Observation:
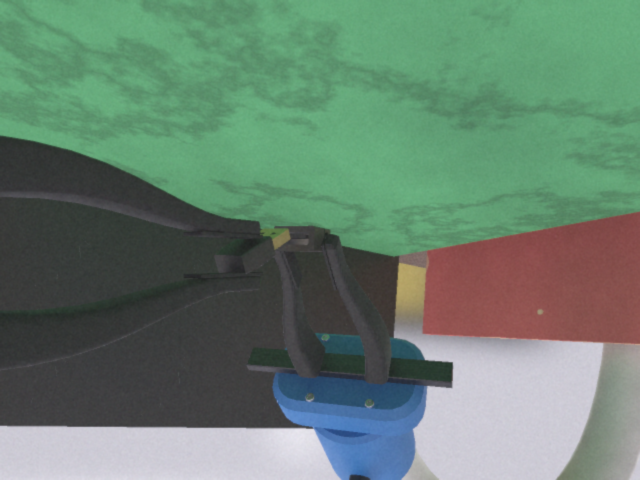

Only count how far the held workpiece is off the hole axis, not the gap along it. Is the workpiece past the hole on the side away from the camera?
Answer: Yes
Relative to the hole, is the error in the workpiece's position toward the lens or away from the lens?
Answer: Away from the lens
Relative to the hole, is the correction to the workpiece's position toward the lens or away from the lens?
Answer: Toward the lens
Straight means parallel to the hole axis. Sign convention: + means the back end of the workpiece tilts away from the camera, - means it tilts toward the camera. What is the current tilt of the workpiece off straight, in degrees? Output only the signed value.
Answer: +11
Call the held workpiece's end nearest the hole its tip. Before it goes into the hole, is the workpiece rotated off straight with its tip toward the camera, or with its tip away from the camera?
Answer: It's rotated with its tip toward the camera.
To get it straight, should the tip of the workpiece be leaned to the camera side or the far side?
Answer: Lean it 11° to the far side.
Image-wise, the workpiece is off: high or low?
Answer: High
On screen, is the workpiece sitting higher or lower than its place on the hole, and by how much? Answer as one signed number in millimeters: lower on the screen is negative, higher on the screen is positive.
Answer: +1.1 mm
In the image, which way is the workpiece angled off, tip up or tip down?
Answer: Tip up
